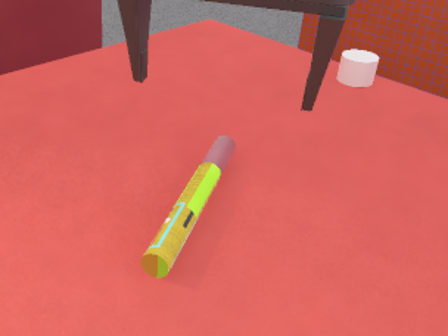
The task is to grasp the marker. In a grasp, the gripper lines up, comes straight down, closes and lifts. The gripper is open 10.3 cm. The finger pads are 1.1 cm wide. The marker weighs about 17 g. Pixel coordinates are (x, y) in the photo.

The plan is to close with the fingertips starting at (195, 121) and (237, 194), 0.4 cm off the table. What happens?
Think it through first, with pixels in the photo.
Way in: clear.
The fingers overlap it by 1.2 cm from their tips.
They meet a corner or a slope.
That's too steep for friction to hold.
Answer: It slips out as the fingers close.
